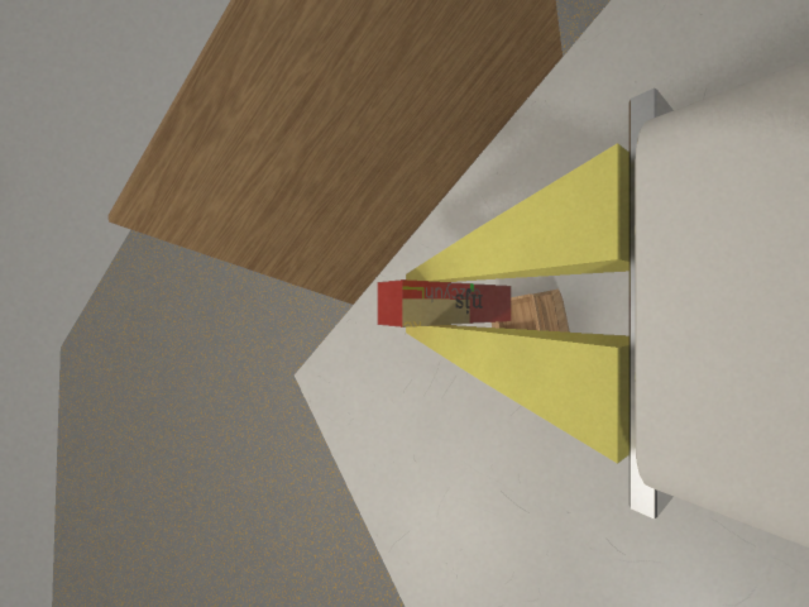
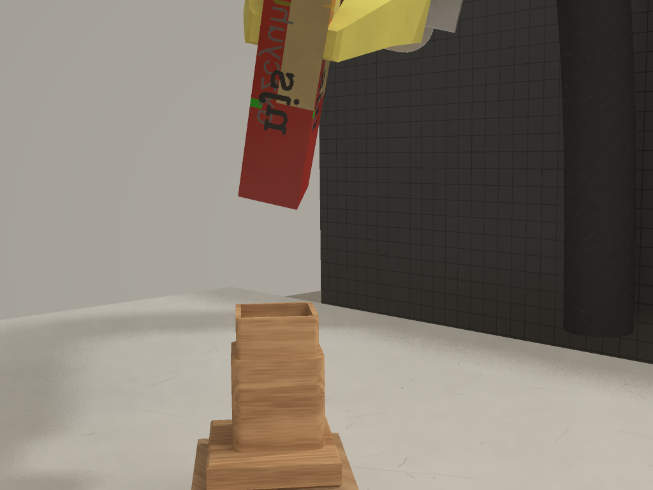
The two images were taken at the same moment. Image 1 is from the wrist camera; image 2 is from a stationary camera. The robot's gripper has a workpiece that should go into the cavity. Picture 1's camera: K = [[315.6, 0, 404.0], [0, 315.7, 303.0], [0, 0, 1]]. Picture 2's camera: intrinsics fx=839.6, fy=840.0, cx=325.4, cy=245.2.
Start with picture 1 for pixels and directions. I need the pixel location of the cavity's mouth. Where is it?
(515, 316)
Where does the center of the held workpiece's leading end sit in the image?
(496, 303)
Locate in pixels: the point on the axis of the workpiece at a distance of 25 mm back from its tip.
(470, 303)
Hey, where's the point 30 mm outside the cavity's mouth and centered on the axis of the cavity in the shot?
(505, 307)
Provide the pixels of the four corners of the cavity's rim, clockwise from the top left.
(496, 303), (530, 296), (536, 330), (500, 335)
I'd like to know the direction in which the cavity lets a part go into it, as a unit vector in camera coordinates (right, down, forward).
[0.52, 0.23, 0.82]
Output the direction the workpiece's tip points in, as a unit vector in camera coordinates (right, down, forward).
[0.80, 0.00, 0.60]
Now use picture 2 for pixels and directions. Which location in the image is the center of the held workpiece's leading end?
(274, 191)
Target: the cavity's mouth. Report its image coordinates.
(275, 309)
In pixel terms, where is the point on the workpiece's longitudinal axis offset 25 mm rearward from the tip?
(283, 128)
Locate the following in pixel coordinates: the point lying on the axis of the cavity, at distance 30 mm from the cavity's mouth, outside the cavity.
(274, 231)
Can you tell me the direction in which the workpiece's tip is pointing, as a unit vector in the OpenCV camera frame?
[-0.17, 0.87, 0.47]
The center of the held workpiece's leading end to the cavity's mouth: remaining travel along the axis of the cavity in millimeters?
45 mm
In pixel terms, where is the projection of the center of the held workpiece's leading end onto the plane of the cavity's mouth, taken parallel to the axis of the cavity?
(276, 310)
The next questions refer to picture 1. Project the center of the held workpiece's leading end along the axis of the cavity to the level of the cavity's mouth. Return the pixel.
(513, 316)
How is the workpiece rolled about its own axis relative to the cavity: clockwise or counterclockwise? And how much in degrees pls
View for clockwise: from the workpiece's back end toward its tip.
14° clockwise
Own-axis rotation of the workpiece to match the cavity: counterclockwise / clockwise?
Counterclockwise
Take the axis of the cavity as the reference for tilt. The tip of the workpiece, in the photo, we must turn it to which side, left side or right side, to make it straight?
left
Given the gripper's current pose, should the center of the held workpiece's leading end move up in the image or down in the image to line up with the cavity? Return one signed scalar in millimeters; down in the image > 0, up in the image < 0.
0
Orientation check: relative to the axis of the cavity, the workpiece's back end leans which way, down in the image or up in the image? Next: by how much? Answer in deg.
9° down
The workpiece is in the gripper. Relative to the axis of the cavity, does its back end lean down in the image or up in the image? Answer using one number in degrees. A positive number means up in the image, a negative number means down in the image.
-9
